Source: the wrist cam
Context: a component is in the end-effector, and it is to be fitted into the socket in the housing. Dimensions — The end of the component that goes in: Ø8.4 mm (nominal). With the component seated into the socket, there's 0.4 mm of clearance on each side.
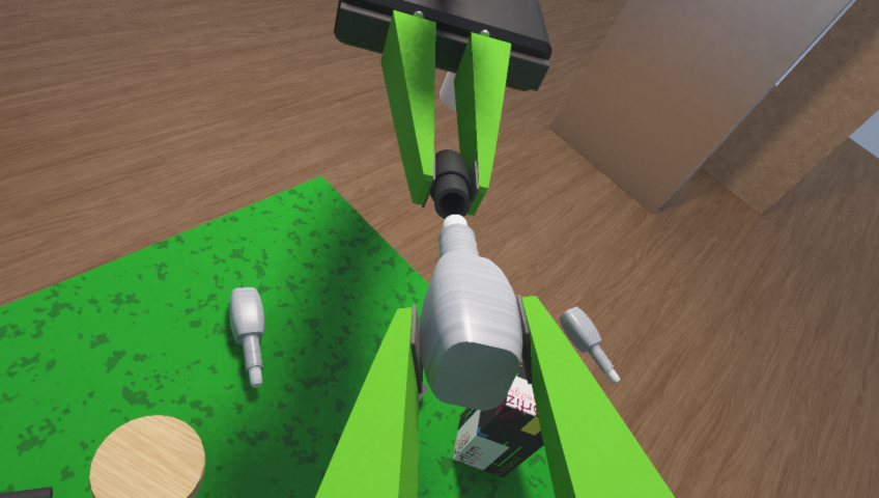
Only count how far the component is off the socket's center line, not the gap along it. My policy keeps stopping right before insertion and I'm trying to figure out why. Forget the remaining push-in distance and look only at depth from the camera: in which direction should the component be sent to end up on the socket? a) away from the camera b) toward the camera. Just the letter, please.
b
